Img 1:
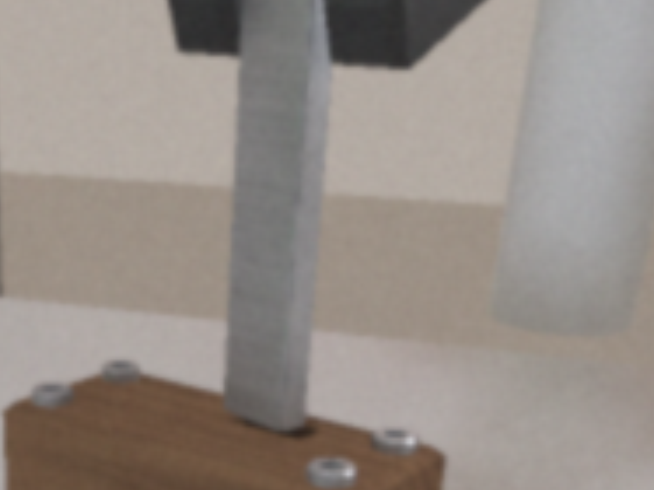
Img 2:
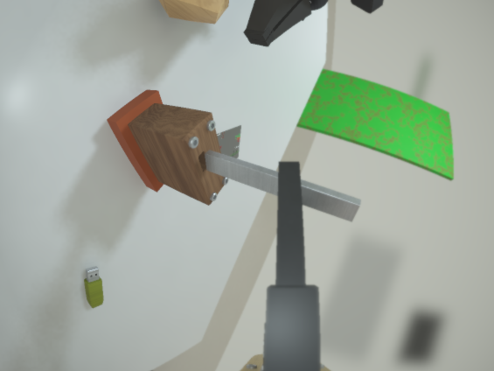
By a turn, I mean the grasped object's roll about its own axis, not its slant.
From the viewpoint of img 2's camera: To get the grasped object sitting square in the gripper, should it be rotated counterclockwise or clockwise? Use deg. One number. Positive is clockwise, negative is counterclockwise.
-13
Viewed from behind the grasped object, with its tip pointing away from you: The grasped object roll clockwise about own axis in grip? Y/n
Yes
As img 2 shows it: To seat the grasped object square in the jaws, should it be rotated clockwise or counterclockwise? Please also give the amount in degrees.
13 degrees counterclockwise
